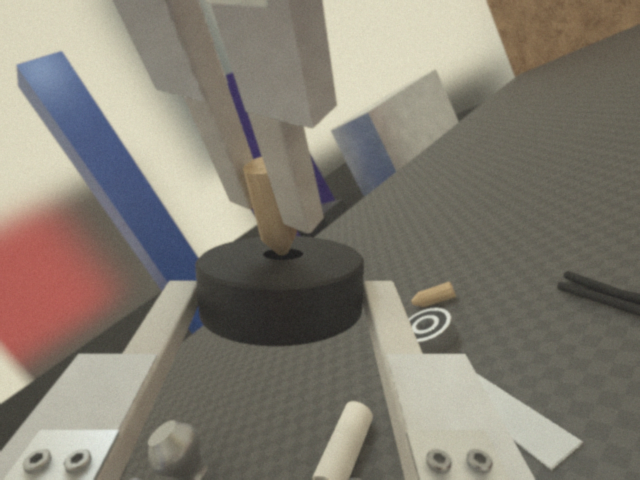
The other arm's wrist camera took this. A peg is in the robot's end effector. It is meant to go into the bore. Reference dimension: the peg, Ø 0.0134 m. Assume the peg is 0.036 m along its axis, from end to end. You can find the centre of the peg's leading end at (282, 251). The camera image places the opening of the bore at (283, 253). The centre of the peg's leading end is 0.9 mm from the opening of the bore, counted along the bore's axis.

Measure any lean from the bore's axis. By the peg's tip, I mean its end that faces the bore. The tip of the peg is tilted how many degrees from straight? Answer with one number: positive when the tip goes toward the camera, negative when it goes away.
-19°

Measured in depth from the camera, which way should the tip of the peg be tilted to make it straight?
Toward the camera

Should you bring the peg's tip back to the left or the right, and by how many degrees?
The left, 9°

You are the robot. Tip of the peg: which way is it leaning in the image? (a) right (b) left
a

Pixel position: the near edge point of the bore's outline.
(283, 260)

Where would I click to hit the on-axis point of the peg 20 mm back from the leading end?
(272, 205)

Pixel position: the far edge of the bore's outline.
(283, 248)

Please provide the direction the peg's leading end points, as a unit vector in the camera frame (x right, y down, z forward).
[0.14, 0.81, 0.57]

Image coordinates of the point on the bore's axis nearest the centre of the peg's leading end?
(283, 251)

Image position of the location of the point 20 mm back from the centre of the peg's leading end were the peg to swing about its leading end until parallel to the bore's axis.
(281, 198)
